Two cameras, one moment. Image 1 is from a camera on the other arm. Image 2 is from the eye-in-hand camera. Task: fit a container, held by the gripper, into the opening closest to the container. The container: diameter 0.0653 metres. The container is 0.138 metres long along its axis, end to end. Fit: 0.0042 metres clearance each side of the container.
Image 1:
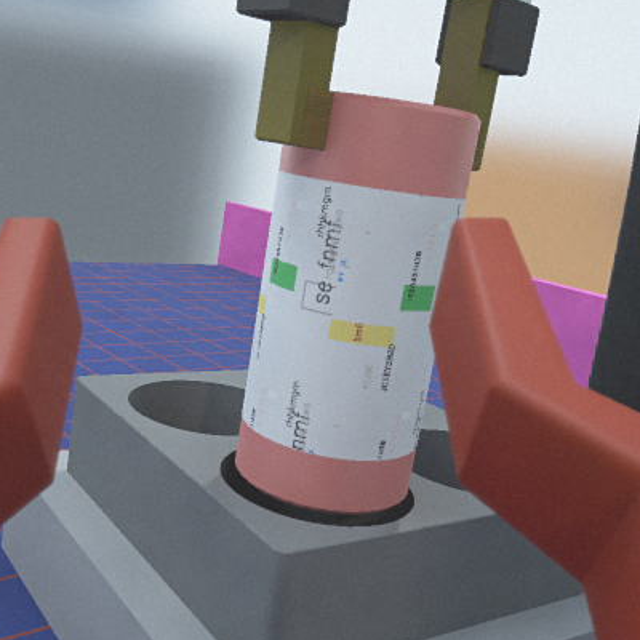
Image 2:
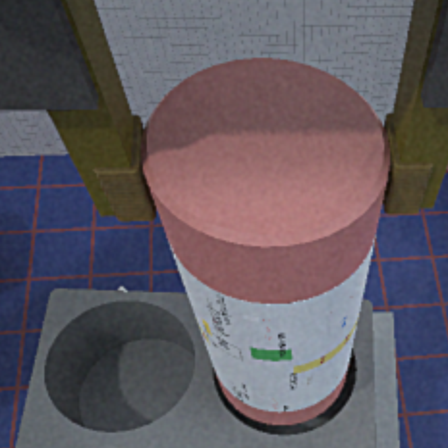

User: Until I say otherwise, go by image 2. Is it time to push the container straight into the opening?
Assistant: Yes. It's lined up and straight, so guide it straight in.
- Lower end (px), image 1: (320, 476)
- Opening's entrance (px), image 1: (316, 480)
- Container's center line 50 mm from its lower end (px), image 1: (342, 349)
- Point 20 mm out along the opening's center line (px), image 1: (325, 430)
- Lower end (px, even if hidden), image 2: (282, 366)
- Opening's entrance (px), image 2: (285, 367)
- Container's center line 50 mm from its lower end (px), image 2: (279, 315)
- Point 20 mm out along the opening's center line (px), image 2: (284, 349)
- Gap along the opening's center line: 1.4 mm
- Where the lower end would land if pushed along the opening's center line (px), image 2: (282, 367)
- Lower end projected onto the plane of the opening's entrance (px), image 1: (319, 479)

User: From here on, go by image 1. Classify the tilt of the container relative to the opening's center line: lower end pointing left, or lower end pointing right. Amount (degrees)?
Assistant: 0.0°
